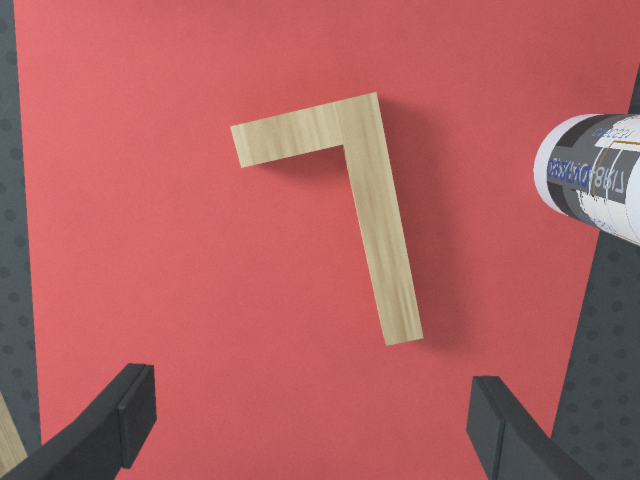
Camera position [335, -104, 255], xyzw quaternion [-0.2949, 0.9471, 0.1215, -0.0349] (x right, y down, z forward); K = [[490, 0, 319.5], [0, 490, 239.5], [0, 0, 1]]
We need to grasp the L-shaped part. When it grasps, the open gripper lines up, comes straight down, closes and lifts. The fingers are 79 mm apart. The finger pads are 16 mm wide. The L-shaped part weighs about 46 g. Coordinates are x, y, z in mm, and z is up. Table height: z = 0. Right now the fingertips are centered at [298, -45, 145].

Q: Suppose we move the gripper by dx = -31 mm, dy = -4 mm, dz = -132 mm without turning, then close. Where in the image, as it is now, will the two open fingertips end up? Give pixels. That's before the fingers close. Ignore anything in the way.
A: [295, 277] and [447, 282]

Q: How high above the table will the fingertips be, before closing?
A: 13 mm

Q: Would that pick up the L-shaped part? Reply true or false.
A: true
